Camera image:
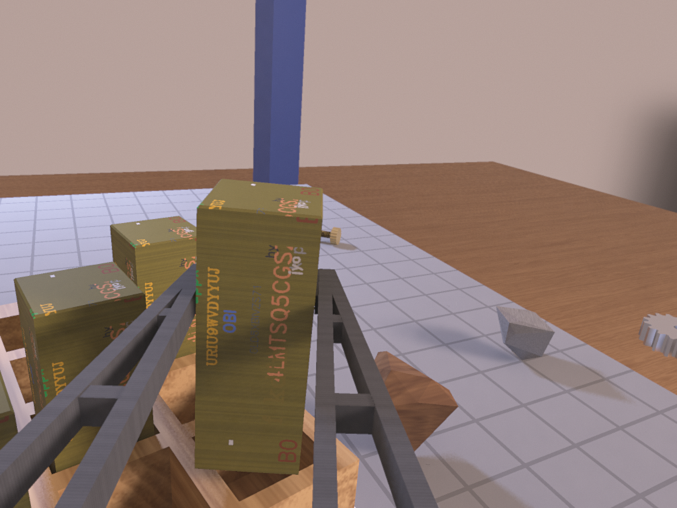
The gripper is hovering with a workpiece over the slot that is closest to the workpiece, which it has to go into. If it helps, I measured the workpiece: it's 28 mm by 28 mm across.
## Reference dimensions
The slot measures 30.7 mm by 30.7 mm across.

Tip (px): (253,438)
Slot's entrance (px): (259,446)
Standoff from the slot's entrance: 7 mm
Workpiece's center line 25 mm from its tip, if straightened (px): (254,365)
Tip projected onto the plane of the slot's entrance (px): (253,457)
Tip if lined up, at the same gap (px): (259,427)

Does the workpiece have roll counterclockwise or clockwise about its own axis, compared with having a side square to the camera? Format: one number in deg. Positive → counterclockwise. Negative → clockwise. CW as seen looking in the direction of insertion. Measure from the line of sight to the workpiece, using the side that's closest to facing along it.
-5.1

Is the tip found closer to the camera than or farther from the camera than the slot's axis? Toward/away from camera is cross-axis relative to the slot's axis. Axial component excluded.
Closer

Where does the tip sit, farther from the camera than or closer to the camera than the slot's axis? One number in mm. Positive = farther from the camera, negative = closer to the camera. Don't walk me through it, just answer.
-5

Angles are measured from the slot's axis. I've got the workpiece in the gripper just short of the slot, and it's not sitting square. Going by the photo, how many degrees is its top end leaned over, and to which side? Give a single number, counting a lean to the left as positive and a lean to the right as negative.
-1.7°

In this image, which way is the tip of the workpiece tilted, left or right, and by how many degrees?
Left, 1.7 degrees
